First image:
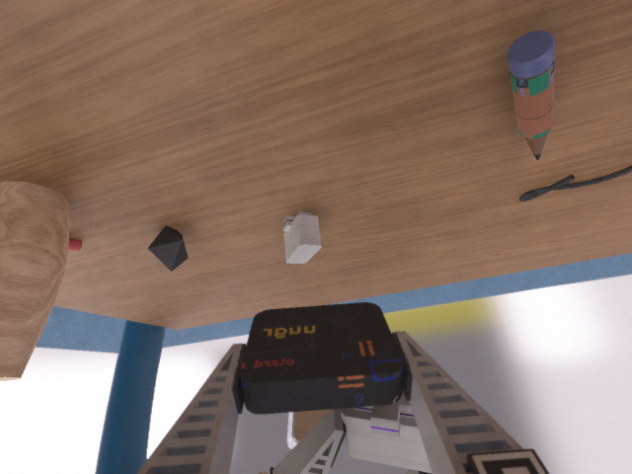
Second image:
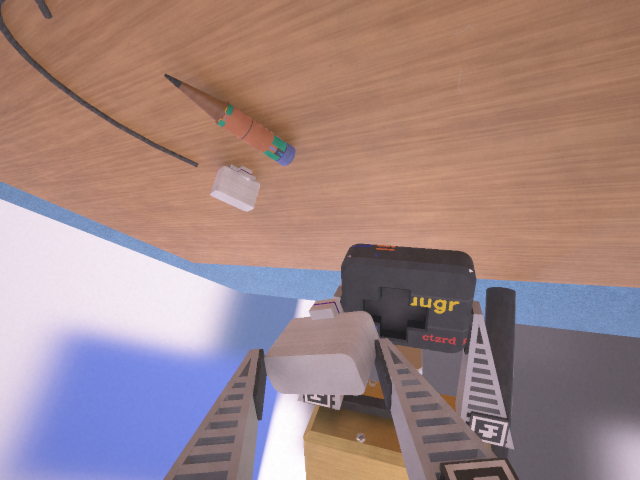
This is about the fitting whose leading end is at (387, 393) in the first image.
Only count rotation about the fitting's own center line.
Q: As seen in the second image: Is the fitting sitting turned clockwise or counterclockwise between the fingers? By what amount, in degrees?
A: counterclockwise, 19°
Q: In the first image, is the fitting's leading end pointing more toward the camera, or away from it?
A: toward
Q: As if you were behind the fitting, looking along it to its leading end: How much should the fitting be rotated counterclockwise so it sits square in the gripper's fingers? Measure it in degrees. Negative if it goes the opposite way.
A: -19
